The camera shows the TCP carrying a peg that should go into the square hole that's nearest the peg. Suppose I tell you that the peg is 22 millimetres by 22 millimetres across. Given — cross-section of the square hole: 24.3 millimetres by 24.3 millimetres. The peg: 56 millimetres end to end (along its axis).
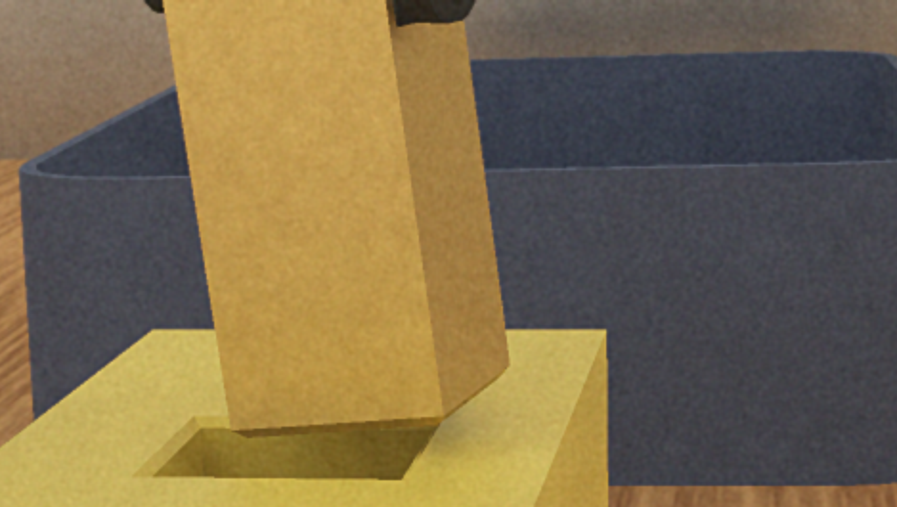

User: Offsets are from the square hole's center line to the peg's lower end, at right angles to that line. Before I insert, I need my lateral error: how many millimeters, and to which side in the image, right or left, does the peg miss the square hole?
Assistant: 8.2 mm, right

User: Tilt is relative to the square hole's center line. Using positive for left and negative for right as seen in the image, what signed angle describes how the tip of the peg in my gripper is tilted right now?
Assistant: -6°

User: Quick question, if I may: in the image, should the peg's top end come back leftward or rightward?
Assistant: It should come back 6° rightward.

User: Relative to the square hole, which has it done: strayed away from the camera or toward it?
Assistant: away

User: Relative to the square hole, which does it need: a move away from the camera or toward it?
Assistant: toward

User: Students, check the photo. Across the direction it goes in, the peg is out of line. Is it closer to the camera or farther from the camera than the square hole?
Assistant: Farther
